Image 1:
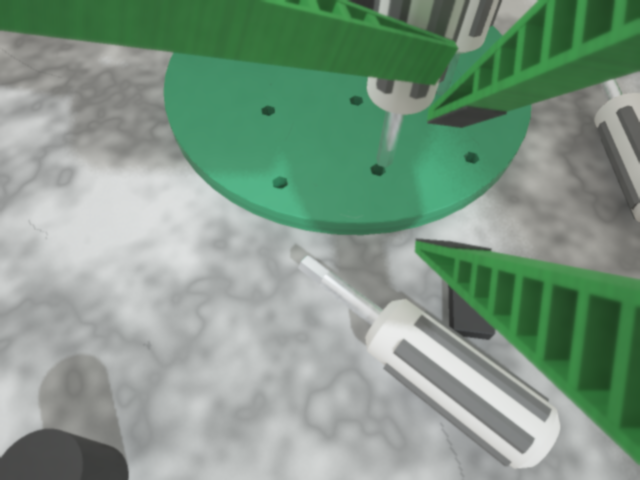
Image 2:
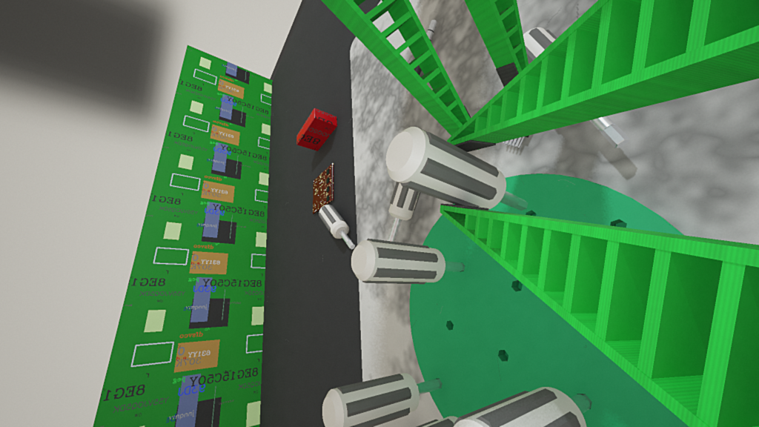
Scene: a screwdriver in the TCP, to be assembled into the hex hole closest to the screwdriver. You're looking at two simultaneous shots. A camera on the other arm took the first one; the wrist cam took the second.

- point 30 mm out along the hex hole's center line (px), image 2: (501, 207)
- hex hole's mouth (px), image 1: (377, 169)
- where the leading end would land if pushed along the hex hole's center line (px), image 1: (380, 178)
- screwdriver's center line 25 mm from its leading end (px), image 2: (497, 194)
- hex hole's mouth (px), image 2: (530, 216)
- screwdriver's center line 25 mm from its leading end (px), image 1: (395, 113)
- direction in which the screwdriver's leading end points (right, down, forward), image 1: [-0.02, 0.47, 0.88]
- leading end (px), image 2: (522, 205)
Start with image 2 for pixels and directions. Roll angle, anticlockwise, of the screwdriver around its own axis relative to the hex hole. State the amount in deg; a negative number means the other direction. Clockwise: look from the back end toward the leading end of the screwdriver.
0
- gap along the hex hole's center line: 10 mm
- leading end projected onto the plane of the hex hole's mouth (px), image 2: (531, 208)
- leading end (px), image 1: (384, 161)
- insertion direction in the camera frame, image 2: [0.80, 0.16, 0.57]
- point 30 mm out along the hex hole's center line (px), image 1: (388, 113)
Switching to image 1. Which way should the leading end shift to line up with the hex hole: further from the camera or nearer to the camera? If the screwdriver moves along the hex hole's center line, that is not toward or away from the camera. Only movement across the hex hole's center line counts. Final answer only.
further
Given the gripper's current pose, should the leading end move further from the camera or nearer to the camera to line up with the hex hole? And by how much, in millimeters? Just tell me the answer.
4 mm further
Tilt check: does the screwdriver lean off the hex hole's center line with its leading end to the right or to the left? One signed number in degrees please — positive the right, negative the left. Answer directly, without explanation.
-1
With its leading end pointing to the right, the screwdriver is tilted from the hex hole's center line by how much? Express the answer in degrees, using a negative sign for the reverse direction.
-1
